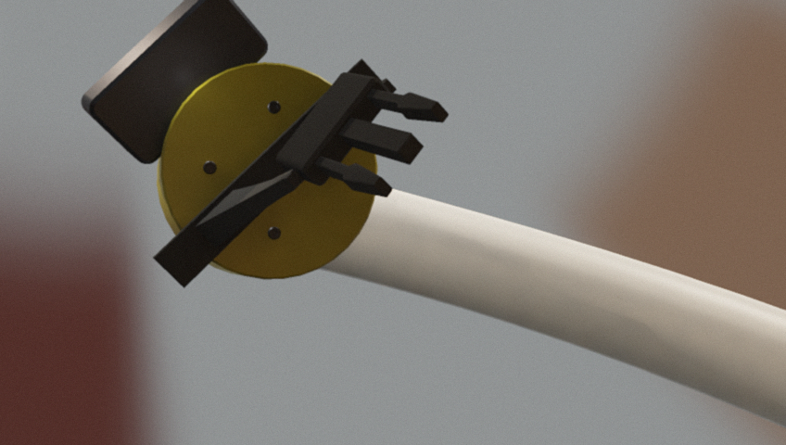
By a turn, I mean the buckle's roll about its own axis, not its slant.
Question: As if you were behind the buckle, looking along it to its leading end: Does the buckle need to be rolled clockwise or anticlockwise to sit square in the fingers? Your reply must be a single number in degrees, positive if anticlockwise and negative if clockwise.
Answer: 8

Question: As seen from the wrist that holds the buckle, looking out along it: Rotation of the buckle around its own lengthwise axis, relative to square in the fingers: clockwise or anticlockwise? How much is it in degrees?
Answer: Clockwise, 8°

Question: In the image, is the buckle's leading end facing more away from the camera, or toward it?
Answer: Toward

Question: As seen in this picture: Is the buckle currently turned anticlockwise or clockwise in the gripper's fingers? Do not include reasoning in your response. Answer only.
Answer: Anticlockwise

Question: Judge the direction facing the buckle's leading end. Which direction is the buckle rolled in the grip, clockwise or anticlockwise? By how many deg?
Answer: Anticlockwise, 8°
